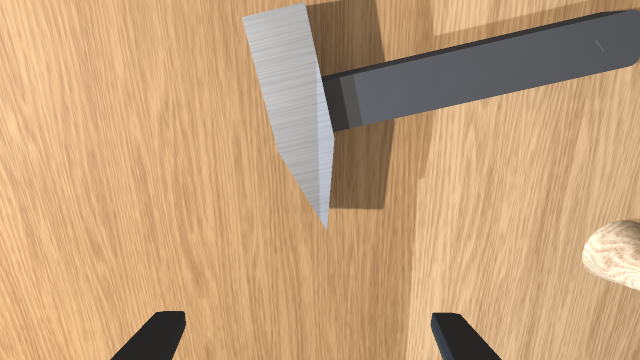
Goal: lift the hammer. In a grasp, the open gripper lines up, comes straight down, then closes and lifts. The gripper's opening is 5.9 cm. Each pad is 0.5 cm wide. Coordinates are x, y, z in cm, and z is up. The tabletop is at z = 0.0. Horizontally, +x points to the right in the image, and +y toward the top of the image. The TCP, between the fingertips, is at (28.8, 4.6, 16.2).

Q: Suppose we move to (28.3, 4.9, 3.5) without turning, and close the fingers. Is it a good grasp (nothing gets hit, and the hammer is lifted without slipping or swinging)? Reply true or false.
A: false

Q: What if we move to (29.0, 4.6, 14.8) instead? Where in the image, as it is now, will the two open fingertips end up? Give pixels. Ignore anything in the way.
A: (207, 282) and (423, 284)

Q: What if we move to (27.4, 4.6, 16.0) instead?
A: (129, 311) and (370, 312)

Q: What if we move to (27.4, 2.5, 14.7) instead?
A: (160, 341) and (362, 342)

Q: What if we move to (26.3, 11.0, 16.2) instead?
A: (4, 28) and (329, 35)

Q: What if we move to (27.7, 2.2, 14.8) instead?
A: (168, 352) and (371, 353)

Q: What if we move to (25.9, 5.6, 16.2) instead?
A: (50, 285) and (308, 286)
